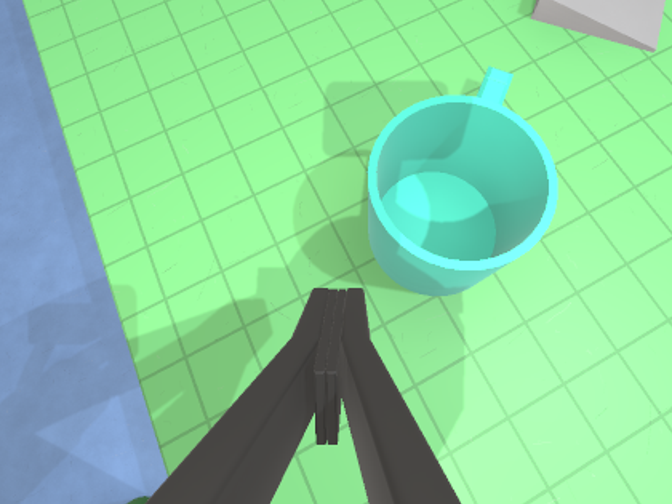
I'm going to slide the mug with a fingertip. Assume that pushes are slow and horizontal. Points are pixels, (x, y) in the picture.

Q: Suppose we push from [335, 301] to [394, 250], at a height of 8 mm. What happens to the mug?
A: It slides along with almost no turn.
